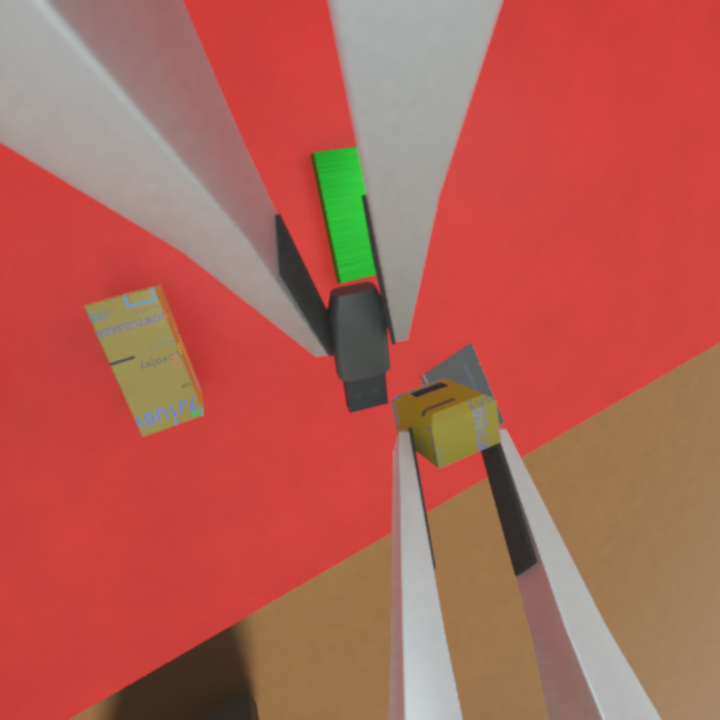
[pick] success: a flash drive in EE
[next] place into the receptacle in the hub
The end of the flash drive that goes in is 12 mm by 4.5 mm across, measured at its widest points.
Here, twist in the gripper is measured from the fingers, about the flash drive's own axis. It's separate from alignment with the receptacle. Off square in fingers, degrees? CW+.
-14.4°
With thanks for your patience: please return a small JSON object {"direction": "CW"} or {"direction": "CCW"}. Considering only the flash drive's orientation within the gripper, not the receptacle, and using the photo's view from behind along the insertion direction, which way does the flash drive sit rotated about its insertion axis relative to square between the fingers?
{"direction": "CCW"}
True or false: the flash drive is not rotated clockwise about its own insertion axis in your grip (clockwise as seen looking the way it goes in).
True
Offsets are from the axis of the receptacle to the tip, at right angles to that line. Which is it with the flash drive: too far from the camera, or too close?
Too close to the camera, 12.8 mm.
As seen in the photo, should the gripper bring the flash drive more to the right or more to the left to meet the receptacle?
It should bring it more to the right.
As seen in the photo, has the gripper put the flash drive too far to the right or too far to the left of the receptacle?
It has put it too far to the left.
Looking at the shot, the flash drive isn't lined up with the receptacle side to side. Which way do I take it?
Right
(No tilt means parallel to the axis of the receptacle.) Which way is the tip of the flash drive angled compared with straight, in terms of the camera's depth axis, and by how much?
Away from the camera, 14.2°
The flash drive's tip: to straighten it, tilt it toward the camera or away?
Toward, by 14.2°.
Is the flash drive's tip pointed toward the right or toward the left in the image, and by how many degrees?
Toward the left, 5.4°
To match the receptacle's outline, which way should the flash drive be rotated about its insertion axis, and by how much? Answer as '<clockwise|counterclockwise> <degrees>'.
counterclockwise 9.8
